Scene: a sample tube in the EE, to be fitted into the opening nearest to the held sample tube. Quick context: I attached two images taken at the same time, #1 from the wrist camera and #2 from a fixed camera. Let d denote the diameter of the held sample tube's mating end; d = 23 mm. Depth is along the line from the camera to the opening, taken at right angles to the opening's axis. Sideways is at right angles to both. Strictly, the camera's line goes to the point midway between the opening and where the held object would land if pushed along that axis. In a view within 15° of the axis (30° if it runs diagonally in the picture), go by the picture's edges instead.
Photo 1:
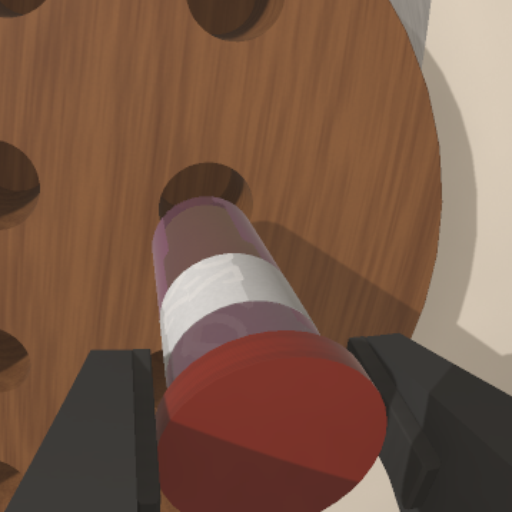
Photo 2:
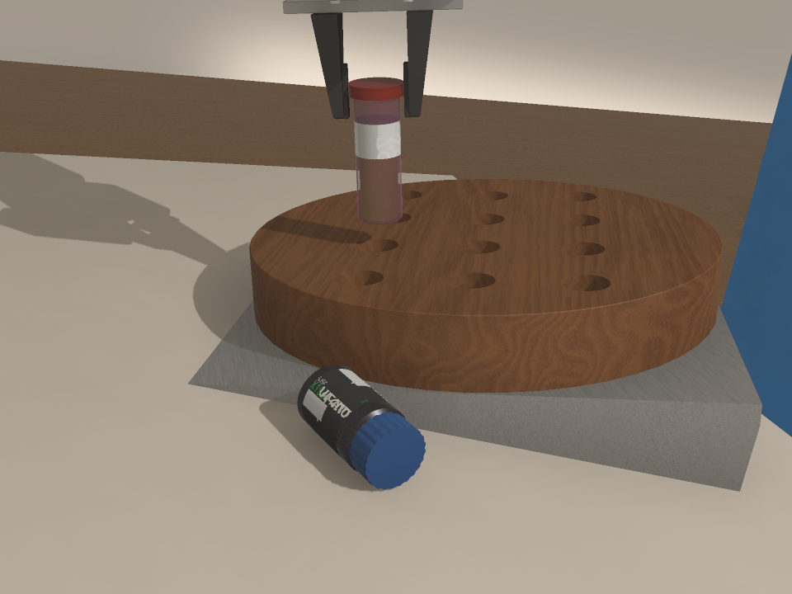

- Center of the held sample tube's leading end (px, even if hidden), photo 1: (203, 244)
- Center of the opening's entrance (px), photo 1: (206, 208)
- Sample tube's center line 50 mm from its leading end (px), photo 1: (244, 364)
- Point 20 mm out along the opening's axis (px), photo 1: (218, 241)
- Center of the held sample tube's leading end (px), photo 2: (380, 218)
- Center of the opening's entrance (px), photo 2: (376, 245)
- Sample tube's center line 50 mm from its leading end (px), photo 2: (377, 123)
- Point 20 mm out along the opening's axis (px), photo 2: (374, 207)
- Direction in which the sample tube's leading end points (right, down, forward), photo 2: [0.02, 0.92, 0.39]
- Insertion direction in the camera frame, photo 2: [0.03, 0.94, 0.34]
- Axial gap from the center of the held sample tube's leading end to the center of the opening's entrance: 13.4 mm
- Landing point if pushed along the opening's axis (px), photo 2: (381, 243)
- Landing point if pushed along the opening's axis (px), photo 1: (196, 221)
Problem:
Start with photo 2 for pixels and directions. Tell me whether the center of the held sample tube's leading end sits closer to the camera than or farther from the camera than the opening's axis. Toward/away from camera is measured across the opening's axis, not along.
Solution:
Farther
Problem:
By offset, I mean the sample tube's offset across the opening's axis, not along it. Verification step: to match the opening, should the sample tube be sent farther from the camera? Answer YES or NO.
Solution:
NO
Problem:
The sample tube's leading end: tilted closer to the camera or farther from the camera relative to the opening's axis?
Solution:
Farther
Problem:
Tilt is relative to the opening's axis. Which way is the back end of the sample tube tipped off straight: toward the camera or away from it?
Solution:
The back end is tipped toward the camera.
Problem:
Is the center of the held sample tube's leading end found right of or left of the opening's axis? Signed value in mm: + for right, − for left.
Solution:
2.6
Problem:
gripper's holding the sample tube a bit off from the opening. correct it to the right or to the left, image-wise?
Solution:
to the left
